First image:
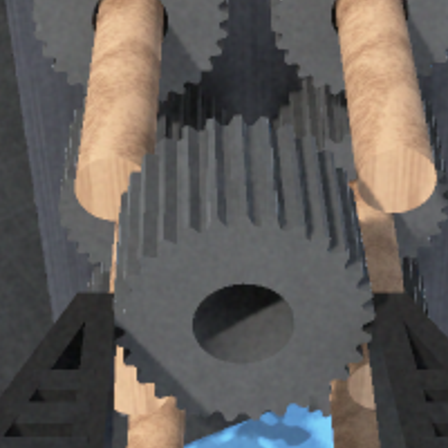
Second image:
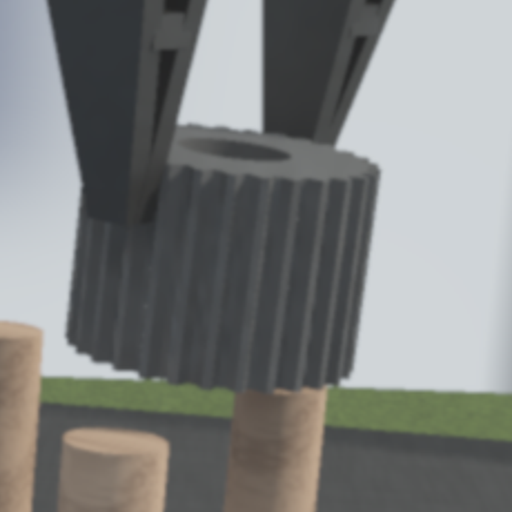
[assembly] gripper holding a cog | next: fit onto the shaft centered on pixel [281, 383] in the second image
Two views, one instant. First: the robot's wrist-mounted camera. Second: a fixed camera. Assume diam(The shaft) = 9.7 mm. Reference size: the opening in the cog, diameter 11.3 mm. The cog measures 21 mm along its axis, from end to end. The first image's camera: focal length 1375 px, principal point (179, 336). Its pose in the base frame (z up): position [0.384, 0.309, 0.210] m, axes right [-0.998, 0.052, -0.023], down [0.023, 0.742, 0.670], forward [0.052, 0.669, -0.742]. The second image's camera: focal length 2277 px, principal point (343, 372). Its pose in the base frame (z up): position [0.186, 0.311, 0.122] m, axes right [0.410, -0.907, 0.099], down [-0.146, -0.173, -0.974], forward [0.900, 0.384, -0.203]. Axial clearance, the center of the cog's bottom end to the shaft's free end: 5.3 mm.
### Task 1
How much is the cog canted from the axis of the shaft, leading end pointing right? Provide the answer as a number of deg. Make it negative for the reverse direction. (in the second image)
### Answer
-2
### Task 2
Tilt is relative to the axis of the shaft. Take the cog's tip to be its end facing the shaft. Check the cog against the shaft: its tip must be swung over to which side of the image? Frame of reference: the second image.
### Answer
Right
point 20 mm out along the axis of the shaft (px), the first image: (103, 293)
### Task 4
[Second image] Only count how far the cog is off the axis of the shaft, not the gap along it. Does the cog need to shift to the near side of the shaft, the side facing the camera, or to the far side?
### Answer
far
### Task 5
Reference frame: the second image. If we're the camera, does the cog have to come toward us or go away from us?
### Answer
away from us
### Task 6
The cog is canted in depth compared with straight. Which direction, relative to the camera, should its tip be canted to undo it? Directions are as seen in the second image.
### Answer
Toward the camera
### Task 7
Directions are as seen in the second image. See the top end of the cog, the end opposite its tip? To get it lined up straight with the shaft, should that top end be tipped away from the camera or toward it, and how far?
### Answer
Away from the camera, 3 degrees.
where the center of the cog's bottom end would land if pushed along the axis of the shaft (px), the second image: (205, 404)
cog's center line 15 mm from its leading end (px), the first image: (241, 294)
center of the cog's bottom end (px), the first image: (237, 219)
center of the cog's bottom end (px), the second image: (209, 352)
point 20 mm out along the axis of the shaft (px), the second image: (299, 196)
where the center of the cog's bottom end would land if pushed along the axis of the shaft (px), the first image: (236, 193)
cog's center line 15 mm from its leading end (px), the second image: (227, 205)
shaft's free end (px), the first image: (113, 189)
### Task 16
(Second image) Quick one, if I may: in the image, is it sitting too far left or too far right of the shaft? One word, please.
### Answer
left
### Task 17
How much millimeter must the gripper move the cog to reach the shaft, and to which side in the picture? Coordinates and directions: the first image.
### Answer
15.4 mm to the left
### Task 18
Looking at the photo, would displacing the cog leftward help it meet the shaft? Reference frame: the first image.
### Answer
Yes
